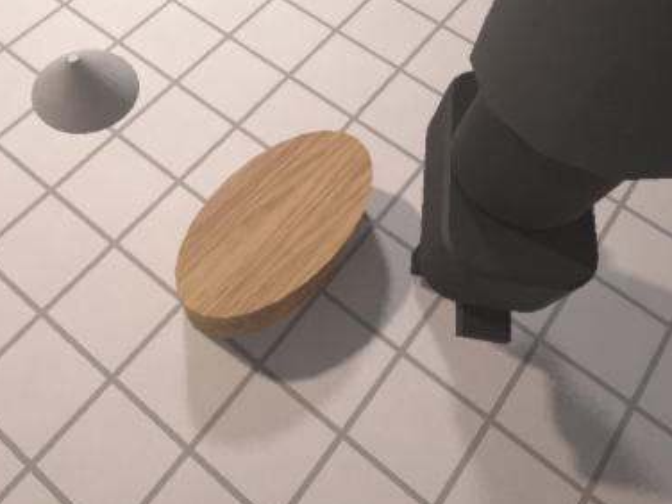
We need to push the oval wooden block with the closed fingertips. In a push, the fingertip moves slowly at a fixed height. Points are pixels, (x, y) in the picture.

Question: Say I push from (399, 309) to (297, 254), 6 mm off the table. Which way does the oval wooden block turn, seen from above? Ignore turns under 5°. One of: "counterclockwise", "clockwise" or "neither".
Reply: neither
